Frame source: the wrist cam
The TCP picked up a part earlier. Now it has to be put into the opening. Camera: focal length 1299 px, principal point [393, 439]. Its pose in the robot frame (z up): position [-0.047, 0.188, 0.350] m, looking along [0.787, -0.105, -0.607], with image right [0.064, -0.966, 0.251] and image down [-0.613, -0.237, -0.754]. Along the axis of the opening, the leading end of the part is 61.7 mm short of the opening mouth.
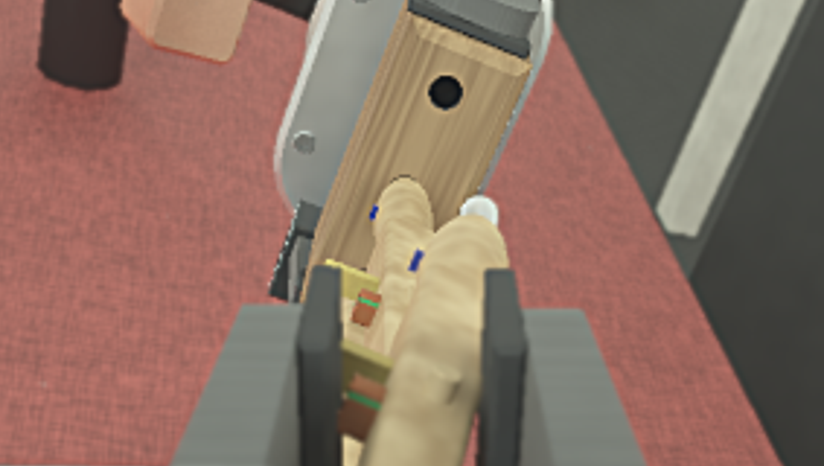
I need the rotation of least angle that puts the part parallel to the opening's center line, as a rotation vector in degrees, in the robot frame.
[1, -2, 7]
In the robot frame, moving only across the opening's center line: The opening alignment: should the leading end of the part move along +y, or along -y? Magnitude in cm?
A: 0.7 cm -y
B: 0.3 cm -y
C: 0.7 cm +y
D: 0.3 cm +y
D
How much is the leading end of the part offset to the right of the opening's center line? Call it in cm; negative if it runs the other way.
0.3
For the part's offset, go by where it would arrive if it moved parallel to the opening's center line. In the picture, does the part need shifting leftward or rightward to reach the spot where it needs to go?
It needs shifting leftward.
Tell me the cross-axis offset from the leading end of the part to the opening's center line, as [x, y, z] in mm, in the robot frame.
[-0.1, 3.1, -0.8]
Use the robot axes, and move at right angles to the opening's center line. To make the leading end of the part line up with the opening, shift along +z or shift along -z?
-z
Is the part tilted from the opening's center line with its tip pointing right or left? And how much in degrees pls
Right, 6 deg
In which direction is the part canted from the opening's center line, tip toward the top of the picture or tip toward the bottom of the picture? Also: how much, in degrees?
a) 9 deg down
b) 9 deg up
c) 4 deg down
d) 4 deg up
c
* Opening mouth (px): [445, 92]
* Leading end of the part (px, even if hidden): [479, 213]
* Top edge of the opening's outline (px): [446, 76]
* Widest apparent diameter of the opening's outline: 32 px
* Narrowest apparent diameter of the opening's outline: 31 px
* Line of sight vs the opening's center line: 13 deg
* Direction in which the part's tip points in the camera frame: [0.13, -0.41, 0.90]
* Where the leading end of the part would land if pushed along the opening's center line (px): [465, 92]
